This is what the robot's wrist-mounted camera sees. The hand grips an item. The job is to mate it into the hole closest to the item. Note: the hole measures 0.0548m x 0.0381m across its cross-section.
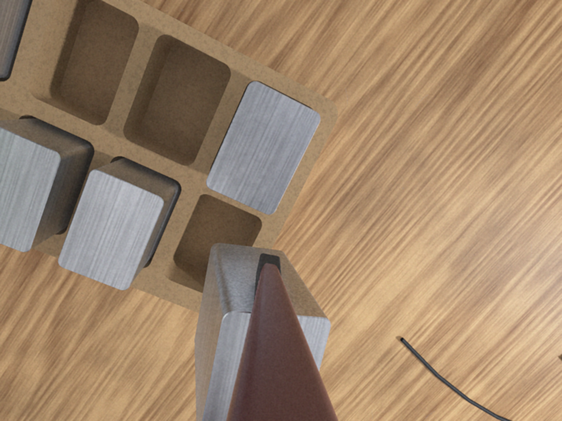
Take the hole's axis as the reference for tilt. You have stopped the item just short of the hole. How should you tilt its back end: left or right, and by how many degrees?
Left, 9.8°

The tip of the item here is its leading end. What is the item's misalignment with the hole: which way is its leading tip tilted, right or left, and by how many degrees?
Left, 9.8 degrees

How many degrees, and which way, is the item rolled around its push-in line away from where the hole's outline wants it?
13.6° counterclockwise.

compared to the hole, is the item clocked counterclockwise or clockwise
counterclockwise

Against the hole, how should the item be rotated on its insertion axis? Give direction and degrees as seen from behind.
Clockwise 13.6°

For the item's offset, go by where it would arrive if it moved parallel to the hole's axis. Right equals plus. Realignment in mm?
-18.1 mm

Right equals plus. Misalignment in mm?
18.1 mm

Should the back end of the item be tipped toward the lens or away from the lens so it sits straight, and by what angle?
Away from the lens, 3.0°

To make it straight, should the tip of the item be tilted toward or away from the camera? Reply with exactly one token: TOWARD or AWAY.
TOWARD

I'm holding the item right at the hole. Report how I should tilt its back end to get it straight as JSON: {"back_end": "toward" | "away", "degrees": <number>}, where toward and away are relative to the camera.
{"back_end": "away", "degrees": 3.0}

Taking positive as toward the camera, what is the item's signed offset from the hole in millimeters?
-4.8 mm

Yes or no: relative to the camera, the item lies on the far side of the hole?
Yes

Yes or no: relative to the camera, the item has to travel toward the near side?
Yes
